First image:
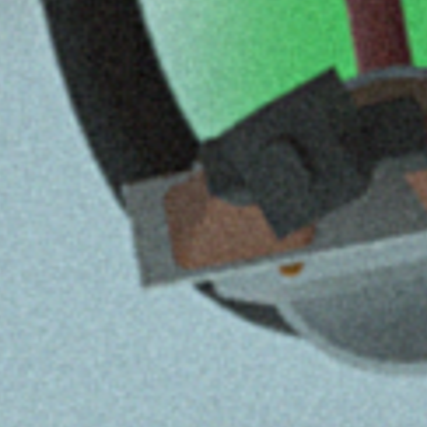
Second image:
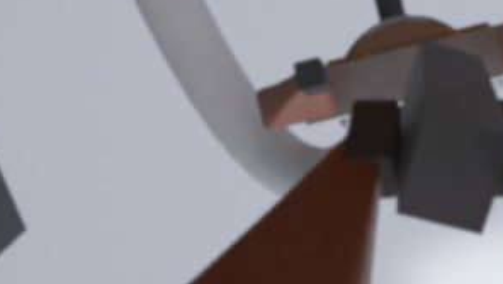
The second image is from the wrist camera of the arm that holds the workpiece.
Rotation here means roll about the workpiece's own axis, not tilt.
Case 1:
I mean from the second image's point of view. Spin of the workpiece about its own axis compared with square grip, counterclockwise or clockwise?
Clockwise
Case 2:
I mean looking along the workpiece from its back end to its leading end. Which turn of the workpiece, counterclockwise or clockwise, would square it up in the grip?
Counterclockwise
